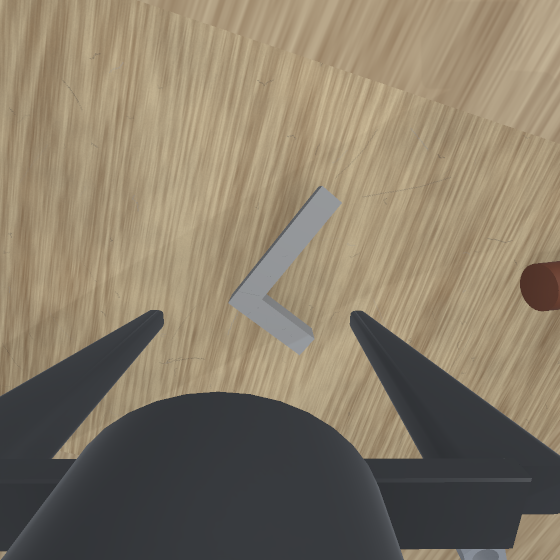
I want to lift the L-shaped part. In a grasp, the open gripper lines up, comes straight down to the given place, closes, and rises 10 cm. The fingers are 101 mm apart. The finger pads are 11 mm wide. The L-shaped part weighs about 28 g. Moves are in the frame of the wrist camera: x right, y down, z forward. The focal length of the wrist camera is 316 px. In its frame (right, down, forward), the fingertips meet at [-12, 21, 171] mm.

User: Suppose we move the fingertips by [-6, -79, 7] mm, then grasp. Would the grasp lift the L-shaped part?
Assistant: No.

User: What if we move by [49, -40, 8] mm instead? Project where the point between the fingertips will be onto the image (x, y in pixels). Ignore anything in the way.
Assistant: [343, 245]
